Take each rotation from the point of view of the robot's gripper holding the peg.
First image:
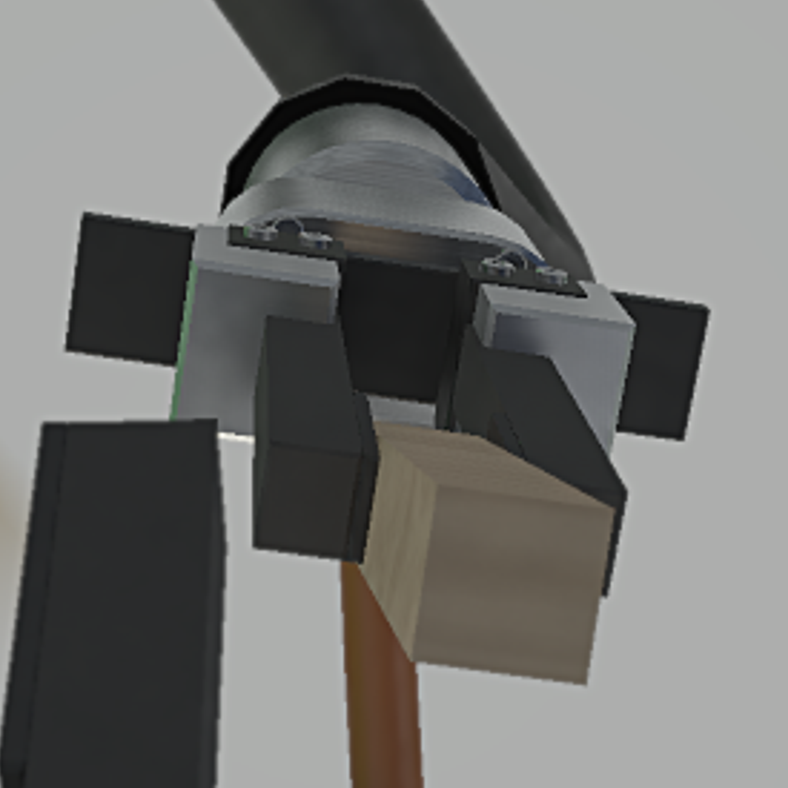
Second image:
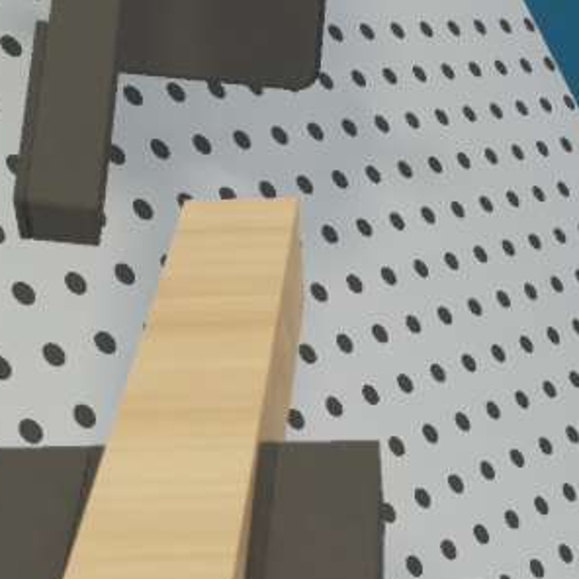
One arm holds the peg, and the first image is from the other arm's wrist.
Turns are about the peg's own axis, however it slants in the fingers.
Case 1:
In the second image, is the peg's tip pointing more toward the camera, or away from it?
away
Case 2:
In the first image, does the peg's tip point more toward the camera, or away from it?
toward
